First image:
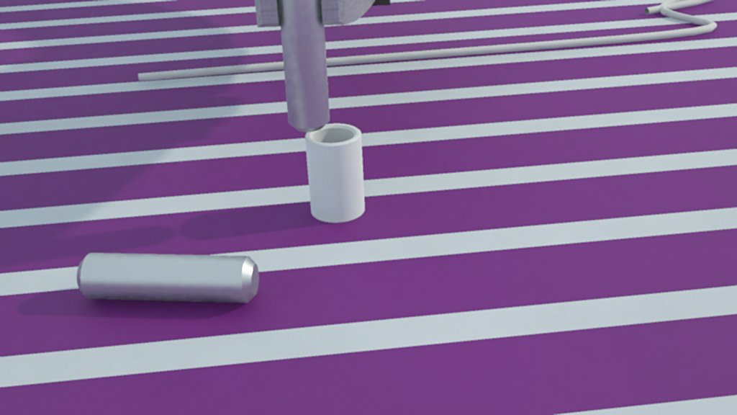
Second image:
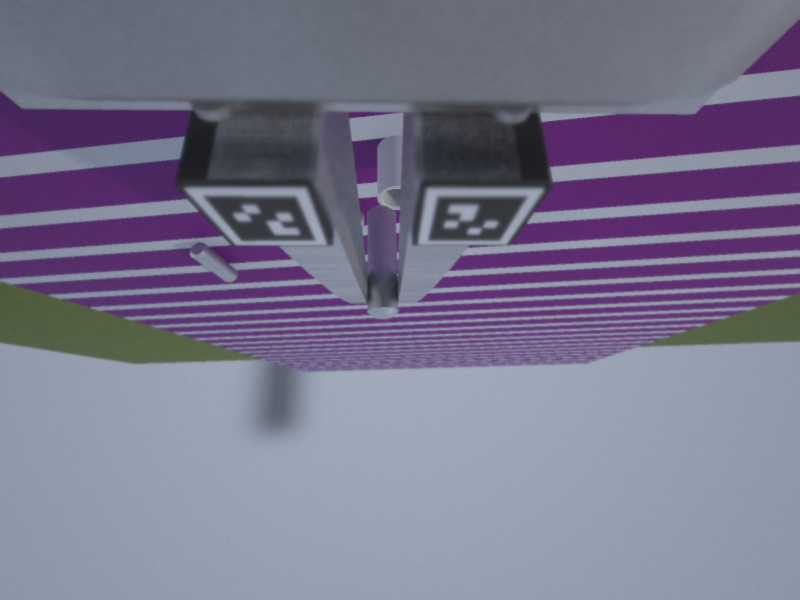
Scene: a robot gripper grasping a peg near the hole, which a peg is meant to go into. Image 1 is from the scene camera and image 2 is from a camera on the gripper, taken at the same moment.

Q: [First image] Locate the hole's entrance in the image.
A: (333, 133)

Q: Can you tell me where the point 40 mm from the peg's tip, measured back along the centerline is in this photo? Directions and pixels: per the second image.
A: (382, 297)

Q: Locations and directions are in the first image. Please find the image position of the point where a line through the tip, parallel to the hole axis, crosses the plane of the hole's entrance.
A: (310, 138)

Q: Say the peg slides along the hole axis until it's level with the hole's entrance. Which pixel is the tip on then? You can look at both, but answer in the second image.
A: (381, 203)

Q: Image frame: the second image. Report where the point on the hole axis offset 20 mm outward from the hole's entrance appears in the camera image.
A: (397, 240)

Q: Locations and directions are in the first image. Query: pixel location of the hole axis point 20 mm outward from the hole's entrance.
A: (328, 70)

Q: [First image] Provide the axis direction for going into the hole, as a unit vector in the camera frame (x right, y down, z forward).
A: [0.04, 0.89, 0.46]

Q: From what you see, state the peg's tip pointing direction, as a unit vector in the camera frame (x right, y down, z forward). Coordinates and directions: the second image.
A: [-0.03, -0.96, 0.29]

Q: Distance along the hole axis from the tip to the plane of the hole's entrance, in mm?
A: 4 mm

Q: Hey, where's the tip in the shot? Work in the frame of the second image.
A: (381, 210)

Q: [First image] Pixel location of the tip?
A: (309, 126)

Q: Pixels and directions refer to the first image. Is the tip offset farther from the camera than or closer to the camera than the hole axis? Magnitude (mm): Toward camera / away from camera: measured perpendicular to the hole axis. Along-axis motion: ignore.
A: Closer, 2 mm

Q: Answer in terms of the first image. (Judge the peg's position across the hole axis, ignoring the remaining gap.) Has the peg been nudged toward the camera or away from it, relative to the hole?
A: Toward it

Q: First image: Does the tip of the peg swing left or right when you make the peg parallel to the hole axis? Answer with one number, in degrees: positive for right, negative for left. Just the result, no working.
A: 1

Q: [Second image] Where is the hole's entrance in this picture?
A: (396, 199)
